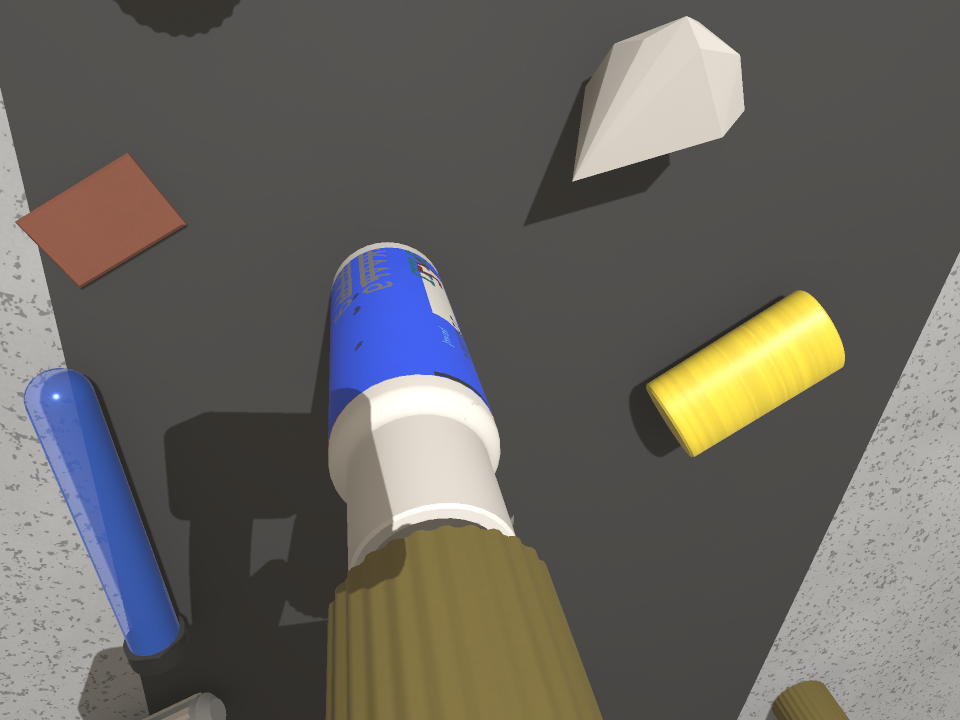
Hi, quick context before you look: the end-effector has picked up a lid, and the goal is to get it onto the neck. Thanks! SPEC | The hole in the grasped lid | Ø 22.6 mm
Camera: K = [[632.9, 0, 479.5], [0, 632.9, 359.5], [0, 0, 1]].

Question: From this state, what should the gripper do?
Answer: It's lined up and straight, so push it straight on.
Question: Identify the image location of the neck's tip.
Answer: (436, 572)
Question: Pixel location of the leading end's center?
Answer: (443, 609)
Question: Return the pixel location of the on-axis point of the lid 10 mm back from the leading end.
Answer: (456, 688)
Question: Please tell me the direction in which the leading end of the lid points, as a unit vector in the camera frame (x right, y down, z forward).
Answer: [-0.19, -0.48, 0.86]
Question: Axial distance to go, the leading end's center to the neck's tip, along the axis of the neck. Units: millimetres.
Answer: 5.8 mm
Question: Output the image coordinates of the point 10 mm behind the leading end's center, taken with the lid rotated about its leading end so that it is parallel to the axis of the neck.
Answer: (457, 688)
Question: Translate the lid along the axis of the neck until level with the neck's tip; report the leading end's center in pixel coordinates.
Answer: (436, 571)
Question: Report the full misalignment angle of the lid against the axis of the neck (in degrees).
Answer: 0
